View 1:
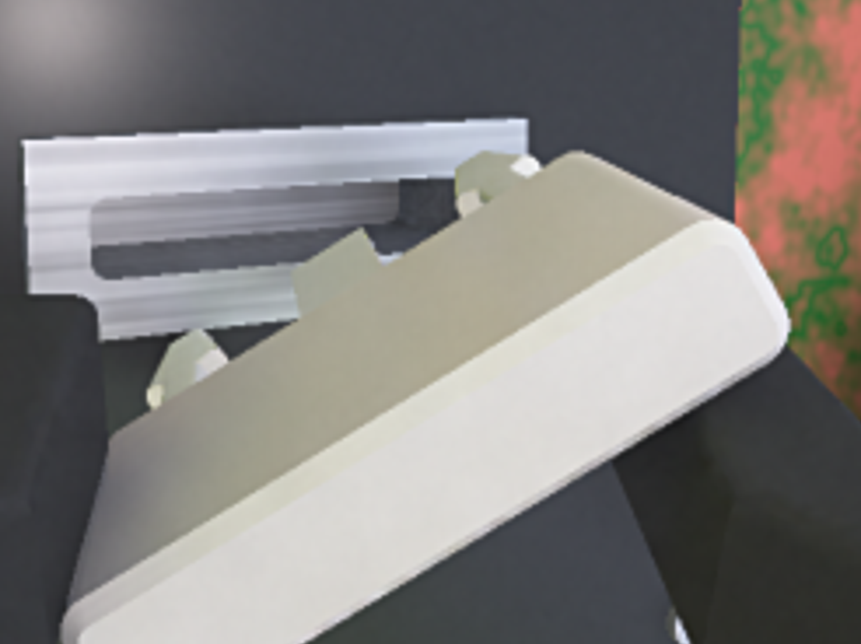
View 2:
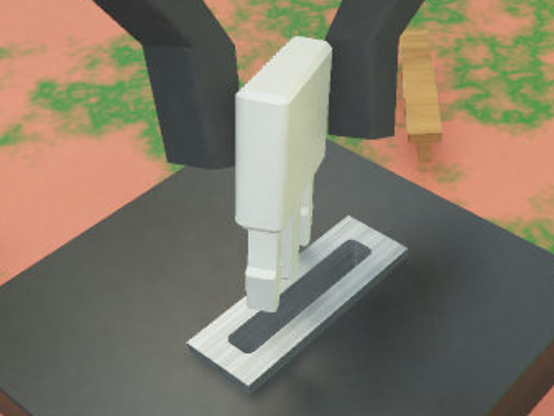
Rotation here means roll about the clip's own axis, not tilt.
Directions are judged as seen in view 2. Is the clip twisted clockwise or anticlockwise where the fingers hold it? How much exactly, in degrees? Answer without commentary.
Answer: Anticlockwise, 32°
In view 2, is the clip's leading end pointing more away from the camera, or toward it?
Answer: Away
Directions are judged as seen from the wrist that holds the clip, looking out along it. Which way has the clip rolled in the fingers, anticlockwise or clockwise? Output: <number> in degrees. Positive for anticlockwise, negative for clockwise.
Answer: +32
